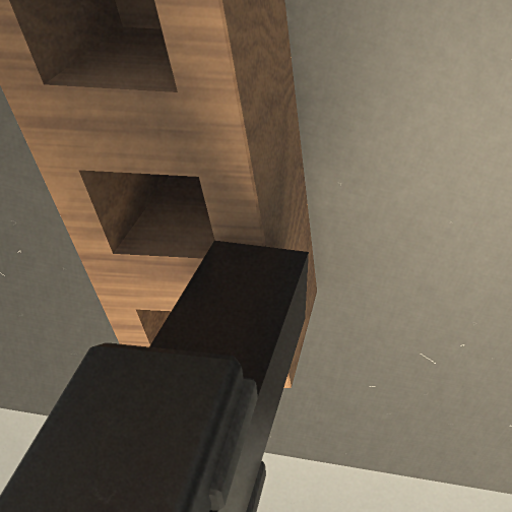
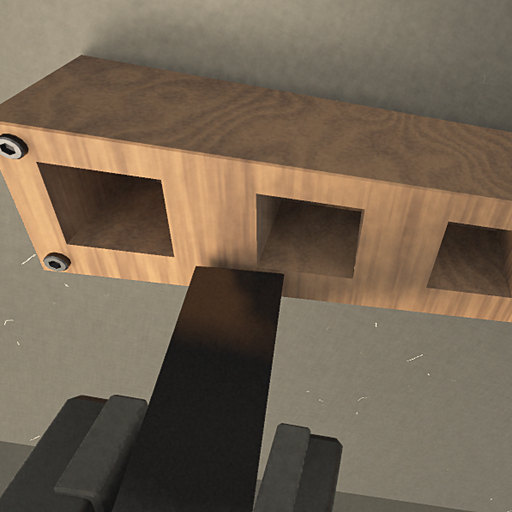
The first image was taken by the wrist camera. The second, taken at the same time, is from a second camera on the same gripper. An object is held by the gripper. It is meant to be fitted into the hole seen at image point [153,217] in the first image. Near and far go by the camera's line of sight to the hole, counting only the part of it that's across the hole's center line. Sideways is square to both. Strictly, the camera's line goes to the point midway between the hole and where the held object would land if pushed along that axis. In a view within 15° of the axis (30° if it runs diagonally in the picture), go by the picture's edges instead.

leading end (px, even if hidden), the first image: [262, 278]
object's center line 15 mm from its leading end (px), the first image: [242, 325]
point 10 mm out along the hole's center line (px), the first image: [131, 248]
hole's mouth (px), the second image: [308, 239]
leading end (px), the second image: [239, 293]
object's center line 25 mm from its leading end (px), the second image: [220, 376]
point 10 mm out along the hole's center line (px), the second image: [301, 268]
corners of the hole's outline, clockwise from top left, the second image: [256, 193], [365, 209], [352, 278], [256, 267]
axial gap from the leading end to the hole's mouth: 1 mm
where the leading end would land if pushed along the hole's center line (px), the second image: [240, 289]
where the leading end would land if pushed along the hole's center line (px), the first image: [264, 274]
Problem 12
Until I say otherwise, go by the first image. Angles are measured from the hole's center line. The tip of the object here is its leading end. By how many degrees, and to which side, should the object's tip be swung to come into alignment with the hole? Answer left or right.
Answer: 3 degrees, left
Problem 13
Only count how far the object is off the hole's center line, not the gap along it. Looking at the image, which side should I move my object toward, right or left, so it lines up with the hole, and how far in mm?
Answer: Left, 30 mm
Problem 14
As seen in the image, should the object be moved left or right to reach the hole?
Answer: Left
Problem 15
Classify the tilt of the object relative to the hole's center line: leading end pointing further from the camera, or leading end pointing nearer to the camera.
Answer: further
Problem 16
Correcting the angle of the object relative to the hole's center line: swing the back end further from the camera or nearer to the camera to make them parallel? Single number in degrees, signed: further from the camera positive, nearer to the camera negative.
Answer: 6
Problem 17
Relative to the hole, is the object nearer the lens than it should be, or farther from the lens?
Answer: Farther
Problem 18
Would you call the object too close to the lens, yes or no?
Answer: No
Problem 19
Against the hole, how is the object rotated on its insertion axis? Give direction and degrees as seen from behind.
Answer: Clockwise 6°
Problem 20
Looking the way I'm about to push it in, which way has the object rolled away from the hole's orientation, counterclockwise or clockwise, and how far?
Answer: Clockwise, 6°.
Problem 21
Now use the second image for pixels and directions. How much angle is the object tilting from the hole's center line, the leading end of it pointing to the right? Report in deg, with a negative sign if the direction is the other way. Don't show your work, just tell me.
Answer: -7
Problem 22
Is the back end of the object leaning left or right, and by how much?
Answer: Right, 7°
